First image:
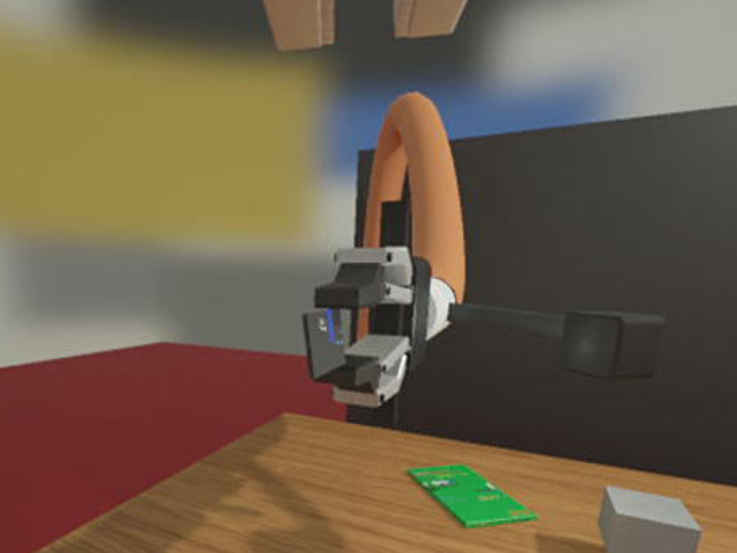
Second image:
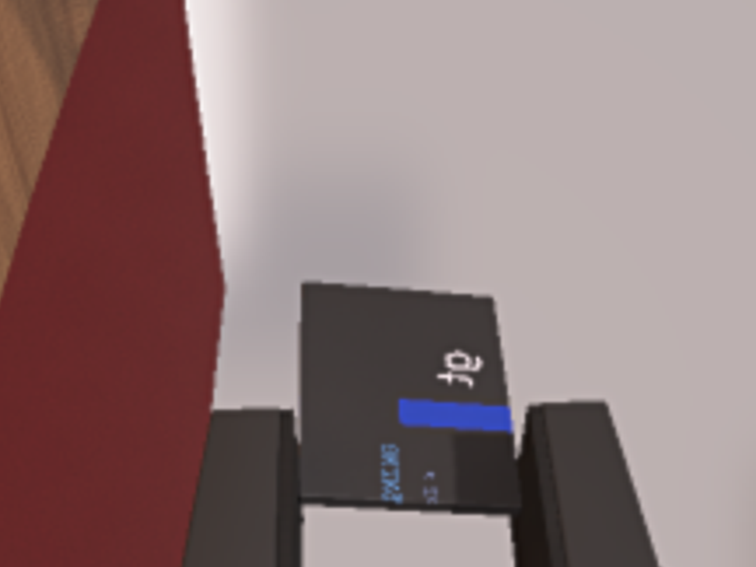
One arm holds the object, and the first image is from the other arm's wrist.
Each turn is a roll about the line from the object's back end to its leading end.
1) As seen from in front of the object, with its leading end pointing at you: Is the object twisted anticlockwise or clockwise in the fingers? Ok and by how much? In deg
anticlockwise, 8°
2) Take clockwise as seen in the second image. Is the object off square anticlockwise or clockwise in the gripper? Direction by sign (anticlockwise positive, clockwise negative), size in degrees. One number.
-8
